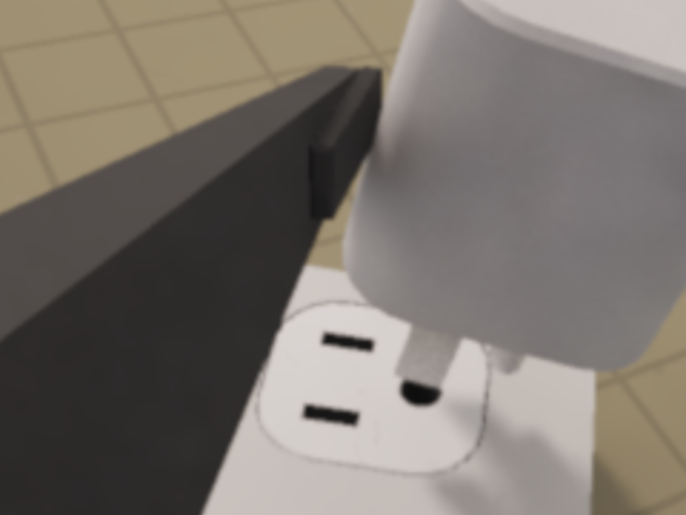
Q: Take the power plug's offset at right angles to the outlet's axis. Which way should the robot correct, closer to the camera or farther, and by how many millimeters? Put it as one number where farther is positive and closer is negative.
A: -1 mm
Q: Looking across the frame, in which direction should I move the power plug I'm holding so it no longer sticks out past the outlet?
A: To the left.
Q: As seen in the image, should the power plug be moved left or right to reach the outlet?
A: Left
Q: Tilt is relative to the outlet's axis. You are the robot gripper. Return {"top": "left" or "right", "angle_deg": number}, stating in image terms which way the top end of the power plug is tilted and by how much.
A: {"top": "right", "angle_deg": 9}
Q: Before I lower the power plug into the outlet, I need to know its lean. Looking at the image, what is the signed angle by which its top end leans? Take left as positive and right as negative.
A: -9°
